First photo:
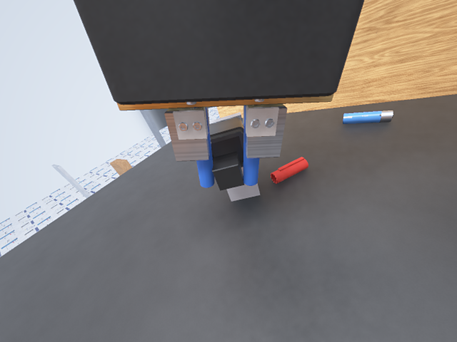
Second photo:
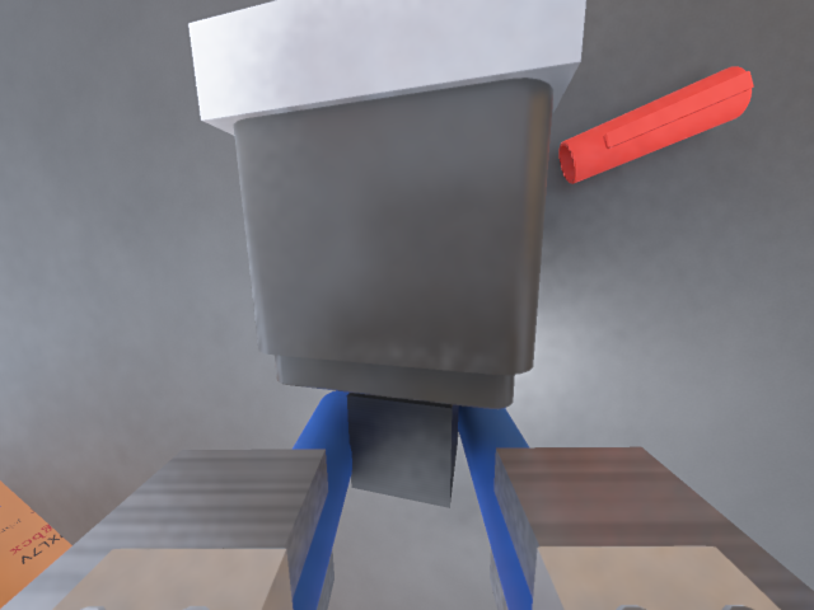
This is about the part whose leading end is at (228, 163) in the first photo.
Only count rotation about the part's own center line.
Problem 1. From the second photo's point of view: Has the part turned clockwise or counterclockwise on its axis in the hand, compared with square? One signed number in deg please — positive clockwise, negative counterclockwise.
14

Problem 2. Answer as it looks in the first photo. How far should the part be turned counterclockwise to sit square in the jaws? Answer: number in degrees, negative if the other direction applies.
-14

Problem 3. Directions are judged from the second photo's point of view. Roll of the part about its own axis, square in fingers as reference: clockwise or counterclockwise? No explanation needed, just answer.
clockwise

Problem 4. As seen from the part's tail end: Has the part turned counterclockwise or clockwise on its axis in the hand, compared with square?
counterclockwise
